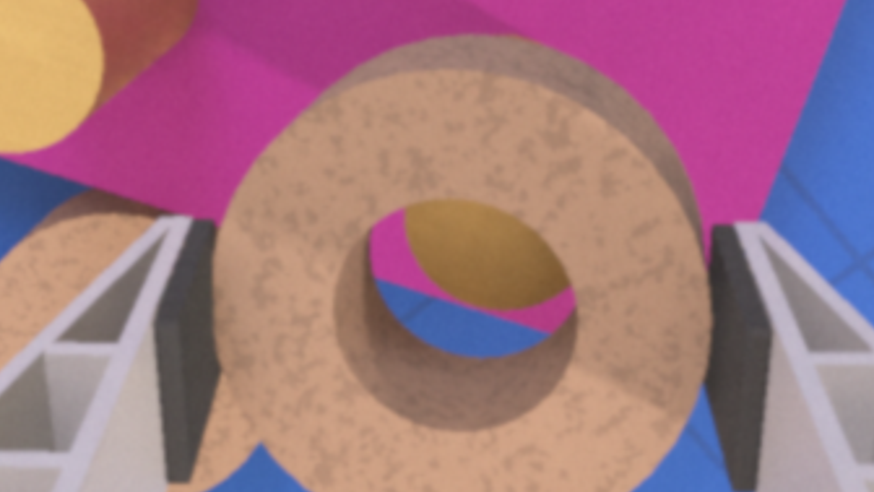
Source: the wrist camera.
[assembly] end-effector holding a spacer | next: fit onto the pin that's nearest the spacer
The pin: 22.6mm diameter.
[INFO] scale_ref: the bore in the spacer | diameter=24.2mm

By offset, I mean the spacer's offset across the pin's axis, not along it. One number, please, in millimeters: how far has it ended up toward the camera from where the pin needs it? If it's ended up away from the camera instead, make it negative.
-2.8 mm
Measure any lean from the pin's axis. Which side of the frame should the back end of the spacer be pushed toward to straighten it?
Right
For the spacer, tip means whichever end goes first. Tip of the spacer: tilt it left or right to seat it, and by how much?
Left by 6°
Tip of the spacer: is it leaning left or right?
Right.
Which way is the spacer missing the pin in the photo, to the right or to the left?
It's missing it to the left.
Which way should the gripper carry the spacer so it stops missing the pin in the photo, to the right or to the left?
It should carry it to the right.
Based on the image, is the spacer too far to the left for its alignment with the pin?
Yes
